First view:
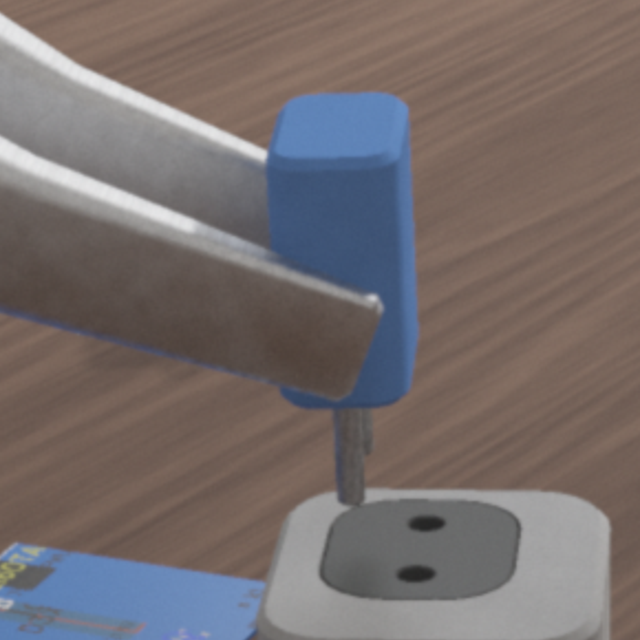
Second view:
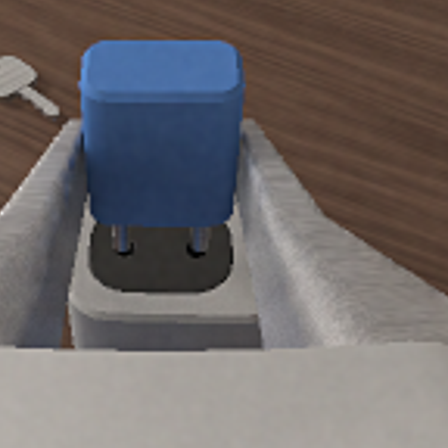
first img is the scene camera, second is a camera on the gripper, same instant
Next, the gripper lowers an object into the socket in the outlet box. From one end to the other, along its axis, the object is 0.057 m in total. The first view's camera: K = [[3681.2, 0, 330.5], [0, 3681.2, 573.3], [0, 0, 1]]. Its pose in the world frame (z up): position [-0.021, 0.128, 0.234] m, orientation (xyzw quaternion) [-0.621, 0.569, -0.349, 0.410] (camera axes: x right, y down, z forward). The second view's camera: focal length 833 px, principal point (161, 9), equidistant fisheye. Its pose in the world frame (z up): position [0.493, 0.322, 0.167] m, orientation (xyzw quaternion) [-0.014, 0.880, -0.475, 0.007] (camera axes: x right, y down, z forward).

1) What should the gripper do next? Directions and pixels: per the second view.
Move the object 9.8 mm away from the camera. Then push it straight in.
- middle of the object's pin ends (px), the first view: (355, 476)
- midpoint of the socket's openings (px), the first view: (420, 548)
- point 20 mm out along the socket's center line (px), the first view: (417, 429)
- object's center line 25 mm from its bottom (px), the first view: (348, 325)
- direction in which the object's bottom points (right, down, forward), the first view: [0.05, 0.90, 0.42]
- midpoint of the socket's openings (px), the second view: (160, 248)
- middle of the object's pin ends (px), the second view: (161, 246)
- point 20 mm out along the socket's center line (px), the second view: (160, 196)
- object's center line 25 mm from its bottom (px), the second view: (161, 176)
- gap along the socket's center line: 12.1 mm
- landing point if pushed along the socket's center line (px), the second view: (161, 276)
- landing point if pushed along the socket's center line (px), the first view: (358, 548)
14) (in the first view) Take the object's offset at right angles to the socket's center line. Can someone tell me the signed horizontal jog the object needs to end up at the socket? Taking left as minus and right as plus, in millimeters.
+9.7 mm
